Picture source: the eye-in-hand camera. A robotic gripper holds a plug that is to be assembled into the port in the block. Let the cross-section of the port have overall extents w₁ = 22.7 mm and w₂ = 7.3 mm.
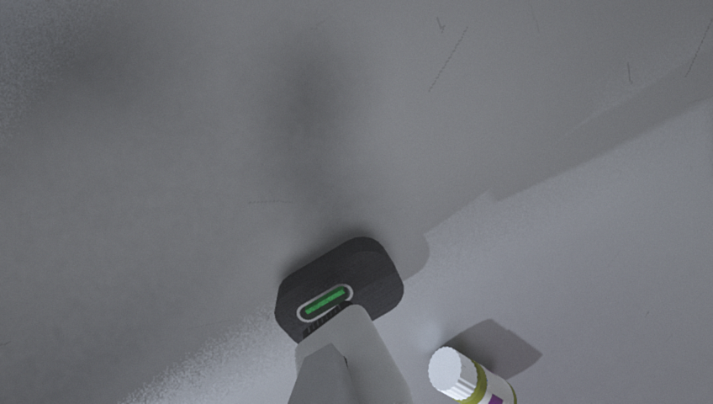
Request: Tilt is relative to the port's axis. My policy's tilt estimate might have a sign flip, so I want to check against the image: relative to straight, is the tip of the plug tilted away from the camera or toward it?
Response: The tip is tilted away from the camera.
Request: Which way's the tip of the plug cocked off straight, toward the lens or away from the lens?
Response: Away
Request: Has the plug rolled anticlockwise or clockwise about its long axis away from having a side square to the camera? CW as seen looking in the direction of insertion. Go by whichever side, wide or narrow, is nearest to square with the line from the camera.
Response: Anticlockwise
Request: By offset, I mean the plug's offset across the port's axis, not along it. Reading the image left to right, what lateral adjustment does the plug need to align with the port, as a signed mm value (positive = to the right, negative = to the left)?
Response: -1 mm
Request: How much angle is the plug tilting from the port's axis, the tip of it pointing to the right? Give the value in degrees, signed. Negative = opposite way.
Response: -7
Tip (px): [328, 321]
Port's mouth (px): [324, 303]
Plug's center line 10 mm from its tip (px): [333, 337]
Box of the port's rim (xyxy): [299, 286, 349, 319]
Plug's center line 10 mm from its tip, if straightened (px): [329, 342]
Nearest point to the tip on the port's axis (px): [325, 321]
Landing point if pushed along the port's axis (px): [327, 303]
